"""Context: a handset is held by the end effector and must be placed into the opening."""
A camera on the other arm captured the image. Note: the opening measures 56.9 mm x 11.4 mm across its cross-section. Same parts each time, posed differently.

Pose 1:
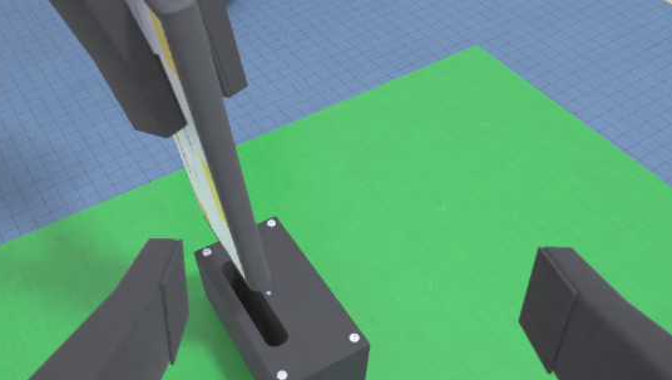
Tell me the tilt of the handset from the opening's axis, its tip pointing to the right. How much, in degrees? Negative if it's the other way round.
5
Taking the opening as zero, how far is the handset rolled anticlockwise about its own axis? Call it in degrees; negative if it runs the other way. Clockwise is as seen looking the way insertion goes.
0
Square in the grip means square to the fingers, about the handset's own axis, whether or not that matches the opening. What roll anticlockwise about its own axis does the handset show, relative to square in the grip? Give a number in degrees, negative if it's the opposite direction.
-17
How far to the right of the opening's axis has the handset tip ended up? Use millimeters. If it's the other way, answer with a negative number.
-3.6
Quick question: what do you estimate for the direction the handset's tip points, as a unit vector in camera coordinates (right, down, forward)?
[0.13, 0.52, 0.85]

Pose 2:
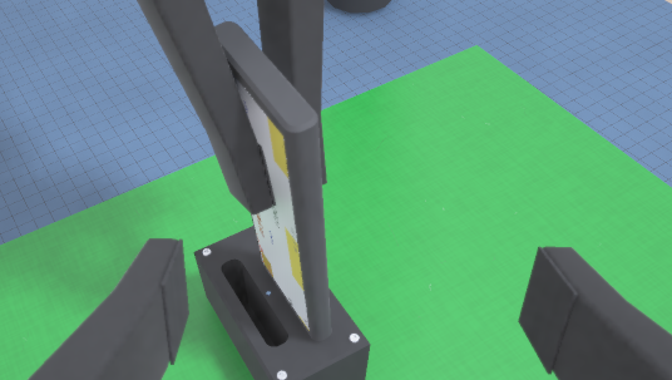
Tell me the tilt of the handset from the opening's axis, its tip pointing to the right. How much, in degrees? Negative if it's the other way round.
3
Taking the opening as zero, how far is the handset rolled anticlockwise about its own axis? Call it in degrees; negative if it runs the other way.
0
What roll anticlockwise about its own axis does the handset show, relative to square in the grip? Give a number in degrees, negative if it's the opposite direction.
0
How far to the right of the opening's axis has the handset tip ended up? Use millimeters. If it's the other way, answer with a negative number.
20.6
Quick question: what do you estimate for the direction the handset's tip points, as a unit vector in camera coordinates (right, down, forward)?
[0.10, 0.50, 0.86]

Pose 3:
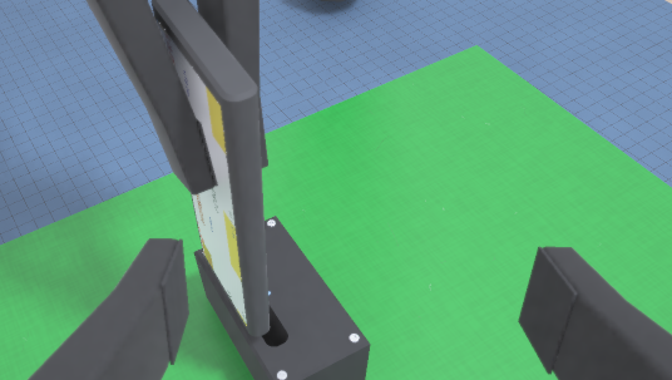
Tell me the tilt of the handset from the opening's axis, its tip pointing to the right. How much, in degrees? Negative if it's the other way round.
-2
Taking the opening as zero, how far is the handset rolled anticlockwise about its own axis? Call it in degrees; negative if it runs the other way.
0
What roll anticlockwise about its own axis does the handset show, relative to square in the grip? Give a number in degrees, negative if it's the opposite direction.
0
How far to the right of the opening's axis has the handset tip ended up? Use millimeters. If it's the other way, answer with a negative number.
-7.4
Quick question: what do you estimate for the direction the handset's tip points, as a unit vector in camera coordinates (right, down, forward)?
[0.01, 0.53, 0.85]

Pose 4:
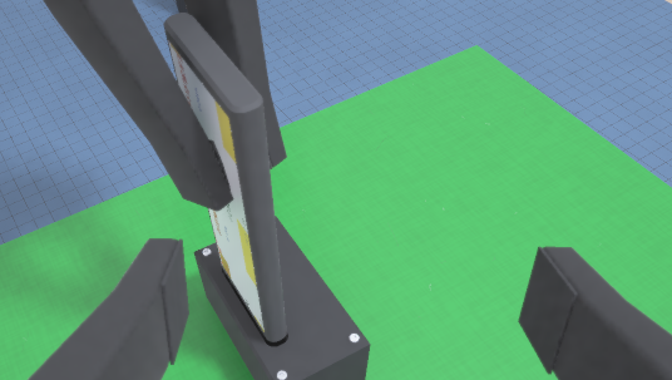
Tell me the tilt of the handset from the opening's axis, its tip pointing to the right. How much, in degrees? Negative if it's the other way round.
0
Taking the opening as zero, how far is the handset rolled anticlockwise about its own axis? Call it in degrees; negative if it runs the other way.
0
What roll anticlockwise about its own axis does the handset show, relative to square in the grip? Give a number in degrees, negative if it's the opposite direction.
-19
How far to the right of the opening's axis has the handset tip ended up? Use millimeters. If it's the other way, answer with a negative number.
0.0
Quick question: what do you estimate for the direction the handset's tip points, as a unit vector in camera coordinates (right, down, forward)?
[0.06, 0.56, 0.83]

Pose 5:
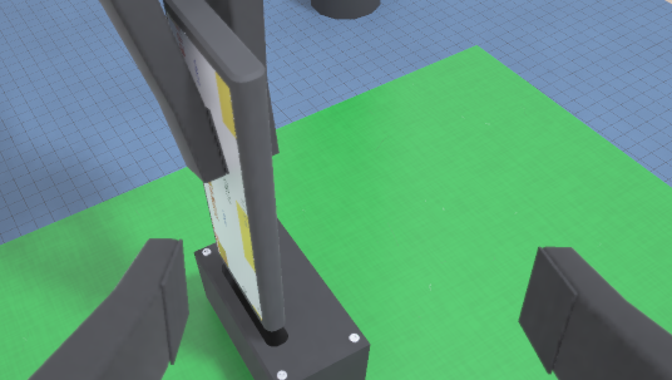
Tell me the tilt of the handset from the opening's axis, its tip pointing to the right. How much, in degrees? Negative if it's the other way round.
0
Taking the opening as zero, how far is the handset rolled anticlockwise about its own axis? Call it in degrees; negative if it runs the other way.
0
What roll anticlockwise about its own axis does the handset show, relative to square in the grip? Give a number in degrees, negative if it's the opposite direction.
0
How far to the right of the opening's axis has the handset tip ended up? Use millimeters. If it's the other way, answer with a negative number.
-0.1
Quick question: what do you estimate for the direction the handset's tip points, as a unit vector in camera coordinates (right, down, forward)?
[0.05, 0.56, 0.83]

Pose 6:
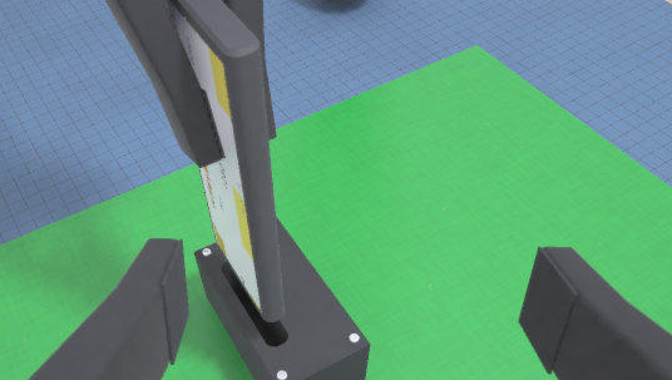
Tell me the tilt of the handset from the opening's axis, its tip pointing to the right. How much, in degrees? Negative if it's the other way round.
0
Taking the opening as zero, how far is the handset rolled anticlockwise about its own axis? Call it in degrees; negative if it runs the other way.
0
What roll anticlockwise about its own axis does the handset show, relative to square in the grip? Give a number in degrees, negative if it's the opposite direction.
0
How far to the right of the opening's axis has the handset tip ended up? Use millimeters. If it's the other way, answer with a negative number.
0.0
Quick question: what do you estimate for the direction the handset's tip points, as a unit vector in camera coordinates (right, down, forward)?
[0.05, 0.56, 0.83]

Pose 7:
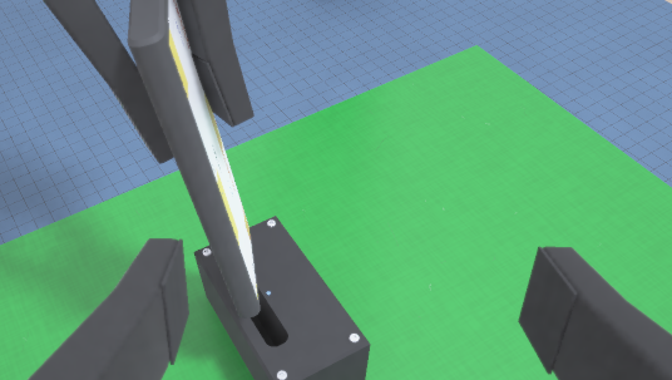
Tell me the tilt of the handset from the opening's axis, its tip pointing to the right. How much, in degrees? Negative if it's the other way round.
6
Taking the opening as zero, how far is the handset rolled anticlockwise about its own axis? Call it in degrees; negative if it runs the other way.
-21
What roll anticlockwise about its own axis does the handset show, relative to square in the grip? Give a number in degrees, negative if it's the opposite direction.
-21
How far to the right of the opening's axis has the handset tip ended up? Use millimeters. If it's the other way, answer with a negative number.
-1.5
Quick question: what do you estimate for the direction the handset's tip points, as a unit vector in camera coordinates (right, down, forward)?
[0.17, 0.58, 0.79]

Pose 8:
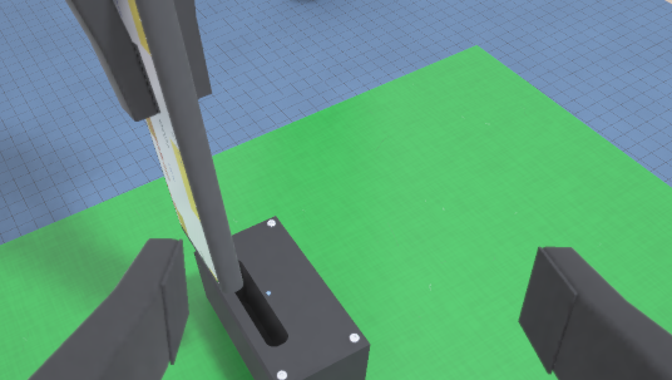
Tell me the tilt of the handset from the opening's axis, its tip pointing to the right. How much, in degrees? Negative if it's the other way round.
2
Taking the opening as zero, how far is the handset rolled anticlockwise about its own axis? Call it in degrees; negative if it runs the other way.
0
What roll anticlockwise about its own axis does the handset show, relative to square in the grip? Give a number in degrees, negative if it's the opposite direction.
0
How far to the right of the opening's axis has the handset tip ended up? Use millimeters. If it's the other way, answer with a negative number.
-15.0
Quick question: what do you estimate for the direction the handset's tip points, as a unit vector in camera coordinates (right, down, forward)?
[0.11, 0.64, 0.76]
